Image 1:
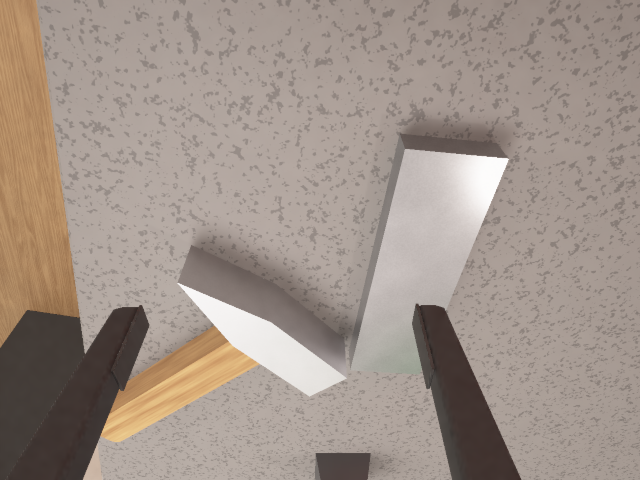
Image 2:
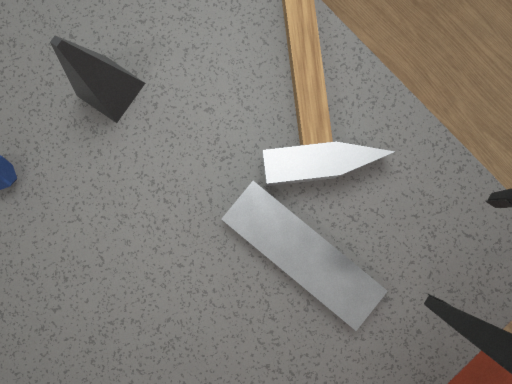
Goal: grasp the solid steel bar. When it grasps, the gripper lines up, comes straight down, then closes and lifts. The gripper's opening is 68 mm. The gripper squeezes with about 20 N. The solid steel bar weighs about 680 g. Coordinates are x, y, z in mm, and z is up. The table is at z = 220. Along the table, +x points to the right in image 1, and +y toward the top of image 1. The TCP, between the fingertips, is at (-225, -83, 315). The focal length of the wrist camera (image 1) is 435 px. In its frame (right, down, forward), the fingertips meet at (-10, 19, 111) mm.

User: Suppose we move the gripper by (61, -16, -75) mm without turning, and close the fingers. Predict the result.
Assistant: The fingers miss it, and close on air.

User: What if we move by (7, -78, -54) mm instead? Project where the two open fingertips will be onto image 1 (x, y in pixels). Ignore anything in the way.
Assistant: (239, 343) and (386, 342)
